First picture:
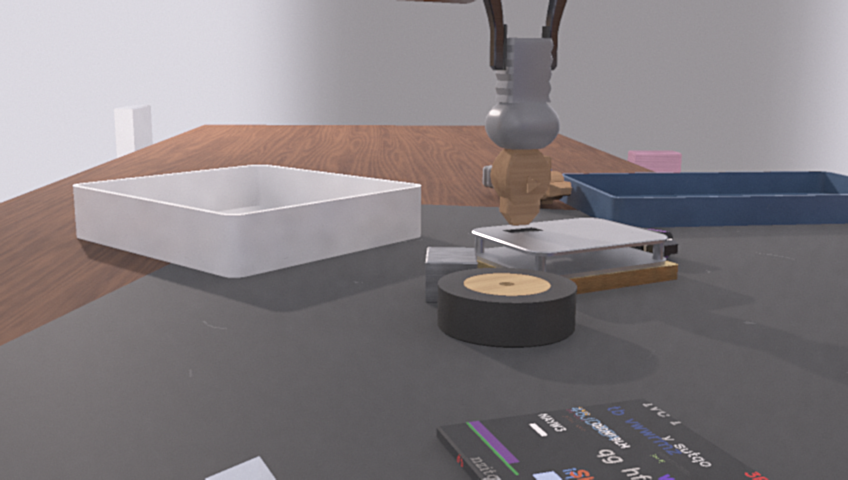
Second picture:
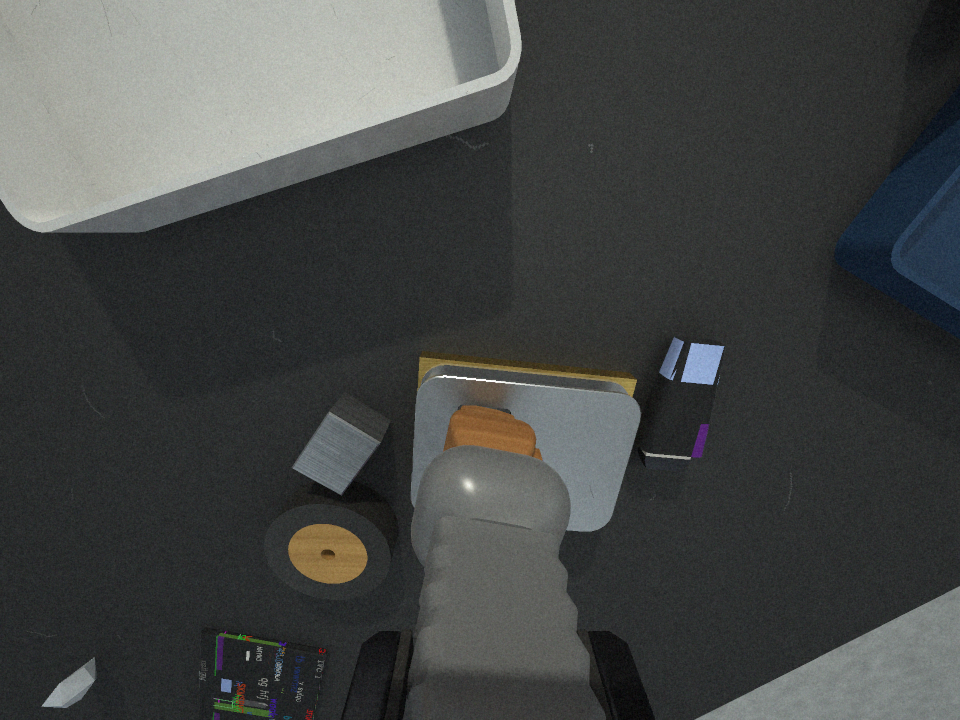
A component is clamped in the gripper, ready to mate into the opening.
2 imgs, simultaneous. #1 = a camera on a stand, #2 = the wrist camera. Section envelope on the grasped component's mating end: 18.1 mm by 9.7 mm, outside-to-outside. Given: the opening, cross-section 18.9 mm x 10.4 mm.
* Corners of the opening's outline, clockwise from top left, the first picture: [501, 230], [532, 227], [545, 230], [513, 233]
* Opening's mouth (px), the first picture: [523, 230]
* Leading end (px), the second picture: [484, 413]
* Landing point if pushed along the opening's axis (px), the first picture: [519, 229]
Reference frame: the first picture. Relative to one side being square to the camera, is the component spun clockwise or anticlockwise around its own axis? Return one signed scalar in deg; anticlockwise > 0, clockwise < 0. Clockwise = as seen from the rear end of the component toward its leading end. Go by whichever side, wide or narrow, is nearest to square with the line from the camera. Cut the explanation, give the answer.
+29
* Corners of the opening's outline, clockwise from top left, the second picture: [458, 404], [511, 409], [507, 435], [455, 430]
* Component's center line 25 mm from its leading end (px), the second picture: [486, 454]
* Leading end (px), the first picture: [519, 224]
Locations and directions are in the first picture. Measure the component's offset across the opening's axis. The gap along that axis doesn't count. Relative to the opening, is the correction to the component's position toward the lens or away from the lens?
Toward the lens
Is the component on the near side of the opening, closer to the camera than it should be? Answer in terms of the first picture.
No
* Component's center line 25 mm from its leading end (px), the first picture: [520, 174]
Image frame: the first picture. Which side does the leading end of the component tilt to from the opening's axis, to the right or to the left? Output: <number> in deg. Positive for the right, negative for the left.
0
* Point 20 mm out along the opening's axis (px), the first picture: [524, 190]
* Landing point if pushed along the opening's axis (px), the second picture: [484, 410]
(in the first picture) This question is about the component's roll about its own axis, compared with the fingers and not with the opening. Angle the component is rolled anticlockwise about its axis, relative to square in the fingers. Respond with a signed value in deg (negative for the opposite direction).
-12
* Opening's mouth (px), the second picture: [483, 419]
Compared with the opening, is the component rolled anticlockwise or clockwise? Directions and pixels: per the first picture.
Clockwise
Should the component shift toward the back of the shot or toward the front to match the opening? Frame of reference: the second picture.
Toward the back
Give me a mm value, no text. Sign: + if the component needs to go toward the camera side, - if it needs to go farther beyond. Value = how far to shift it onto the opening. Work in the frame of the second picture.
-3.6
